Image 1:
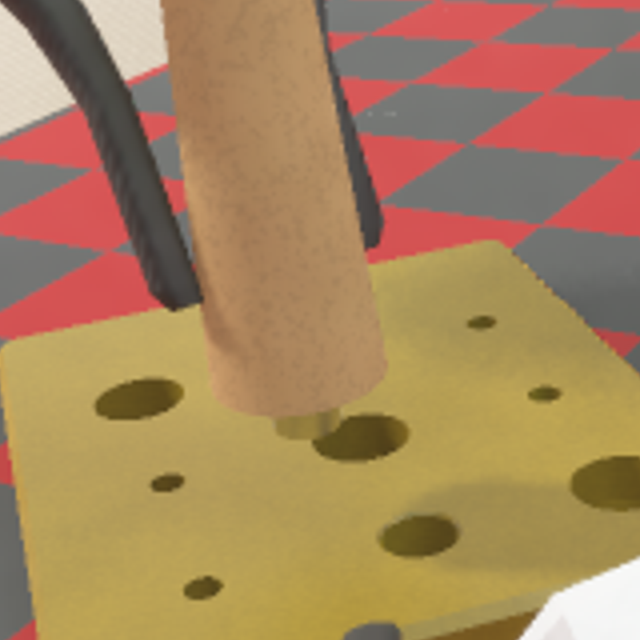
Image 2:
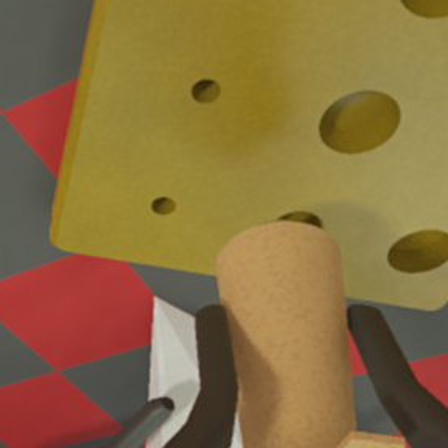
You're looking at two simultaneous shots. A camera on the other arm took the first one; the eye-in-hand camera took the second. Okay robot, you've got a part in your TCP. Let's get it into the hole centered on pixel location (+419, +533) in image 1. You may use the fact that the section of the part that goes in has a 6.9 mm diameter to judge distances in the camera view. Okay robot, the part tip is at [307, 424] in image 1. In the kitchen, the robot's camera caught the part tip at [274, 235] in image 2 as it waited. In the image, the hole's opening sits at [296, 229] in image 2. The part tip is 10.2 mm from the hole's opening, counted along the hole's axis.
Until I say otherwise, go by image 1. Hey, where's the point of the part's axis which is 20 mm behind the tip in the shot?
[274, 224]

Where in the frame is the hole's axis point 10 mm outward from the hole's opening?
[408, 444]

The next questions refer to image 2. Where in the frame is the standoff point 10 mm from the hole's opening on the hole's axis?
[303, 278]

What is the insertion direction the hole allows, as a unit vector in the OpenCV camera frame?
[0.01, -0.81, 0.58]

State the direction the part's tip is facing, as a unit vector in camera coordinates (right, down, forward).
[0.01, -0.81, 0.58]

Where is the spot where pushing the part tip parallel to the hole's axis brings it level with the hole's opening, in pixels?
[268, 184]

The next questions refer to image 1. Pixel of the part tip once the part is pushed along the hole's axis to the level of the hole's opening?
[322, 513]

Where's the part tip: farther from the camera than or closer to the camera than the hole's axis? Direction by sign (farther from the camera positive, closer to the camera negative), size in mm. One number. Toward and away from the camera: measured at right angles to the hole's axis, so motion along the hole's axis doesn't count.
6

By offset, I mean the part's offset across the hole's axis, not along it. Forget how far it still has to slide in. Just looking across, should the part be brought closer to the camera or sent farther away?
closer

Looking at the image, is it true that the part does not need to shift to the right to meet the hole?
No

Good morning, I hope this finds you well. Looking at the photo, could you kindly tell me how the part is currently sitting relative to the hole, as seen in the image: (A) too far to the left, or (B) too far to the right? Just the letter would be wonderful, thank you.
A
